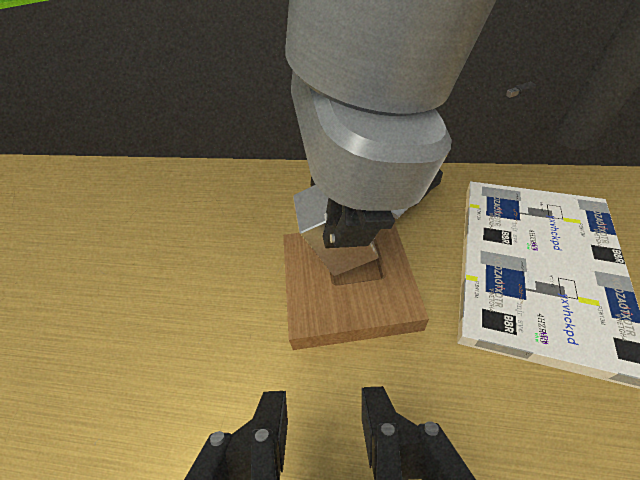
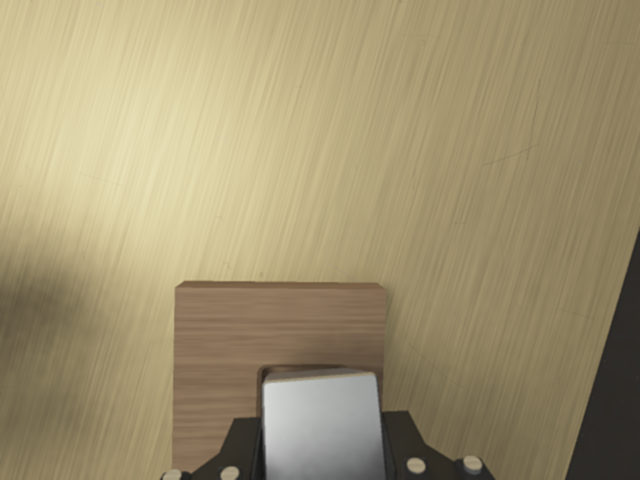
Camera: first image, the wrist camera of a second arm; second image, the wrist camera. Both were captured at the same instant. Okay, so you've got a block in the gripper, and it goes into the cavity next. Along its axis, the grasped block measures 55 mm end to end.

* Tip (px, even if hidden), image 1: [350, 248]
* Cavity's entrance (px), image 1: [354, 260]
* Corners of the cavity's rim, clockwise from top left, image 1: [327, 244], [373, 238], [384, 276], [334, 283]
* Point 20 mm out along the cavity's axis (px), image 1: [354, 243]
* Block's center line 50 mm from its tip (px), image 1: [323, 206]
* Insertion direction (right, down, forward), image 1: [0.08, 0.63, 0.77]
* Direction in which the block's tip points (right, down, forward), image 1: [0.40, 0.55, 0.73]
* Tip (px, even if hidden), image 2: [310, 415]
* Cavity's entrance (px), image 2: [302, 409]
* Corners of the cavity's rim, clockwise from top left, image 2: [261, 368], [345, 368], [342, 449], [259, 451]
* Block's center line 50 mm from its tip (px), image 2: [322, 437]
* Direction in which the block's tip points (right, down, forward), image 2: [-0.11, 0.29, 0.95]
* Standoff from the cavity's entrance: 11 mm
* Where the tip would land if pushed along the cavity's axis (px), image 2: [308, 403]
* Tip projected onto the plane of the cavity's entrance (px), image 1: [350, 257]
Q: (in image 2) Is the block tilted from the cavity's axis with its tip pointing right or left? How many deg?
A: Left, 3°
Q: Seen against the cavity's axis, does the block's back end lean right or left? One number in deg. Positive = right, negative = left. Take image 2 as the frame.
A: 3
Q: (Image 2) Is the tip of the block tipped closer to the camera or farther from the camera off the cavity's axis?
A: Farther
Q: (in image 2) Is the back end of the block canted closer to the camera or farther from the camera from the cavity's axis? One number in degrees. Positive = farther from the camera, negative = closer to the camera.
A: -19
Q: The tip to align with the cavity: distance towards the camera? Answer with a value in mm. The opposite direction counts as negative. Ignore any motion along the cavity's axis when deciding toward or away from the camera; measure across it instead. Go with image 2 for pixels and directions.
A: -2
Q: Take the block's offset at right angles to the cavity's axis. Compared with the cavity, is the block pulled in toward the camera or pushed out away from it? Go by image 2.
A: Pulled in
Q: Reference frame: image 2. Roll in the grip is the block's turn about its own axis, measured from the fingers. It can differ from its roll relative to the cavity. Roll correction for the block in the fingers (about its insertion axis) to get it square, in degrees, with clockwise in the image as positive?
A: 2°
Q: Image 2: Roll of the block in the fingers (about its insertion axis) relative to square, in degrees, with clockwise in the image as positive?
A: -2°
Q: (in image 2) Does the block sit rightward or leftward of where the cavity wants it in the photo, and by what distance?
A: Rightward, 3 mm
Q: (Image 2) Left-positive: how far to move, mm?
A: 3 mm
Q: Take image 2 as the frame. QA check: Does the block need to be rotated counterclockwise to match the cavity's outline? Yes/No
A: No
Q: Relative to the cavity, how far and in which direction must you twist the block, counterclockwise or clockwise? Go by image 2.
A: Twist it 4° clockwise.
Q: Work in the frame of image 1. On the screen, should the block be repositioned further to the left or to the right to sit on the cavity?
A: It should be repositioned further to the right.
